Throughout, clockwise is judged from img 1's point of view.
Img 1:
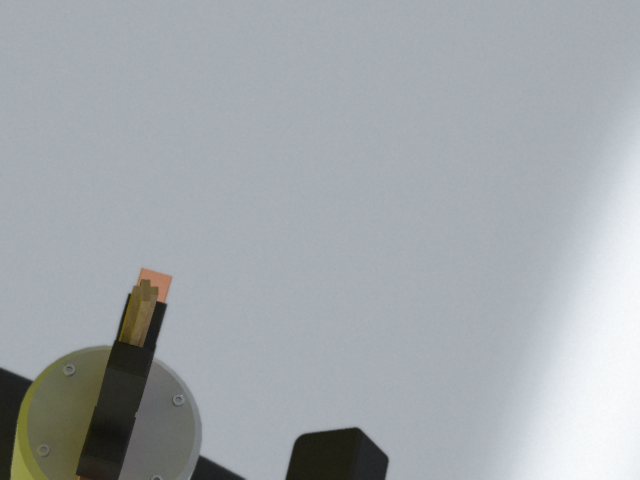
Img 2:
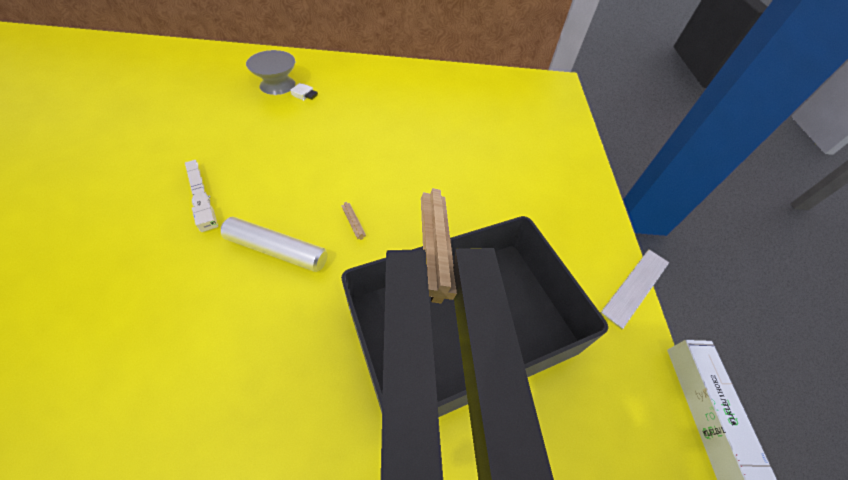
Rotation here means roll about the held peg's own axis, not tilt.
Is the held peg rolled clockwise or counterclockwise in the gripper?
Counterclockwise
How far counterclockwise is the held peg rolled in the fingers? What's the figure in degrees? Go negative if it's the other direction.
15
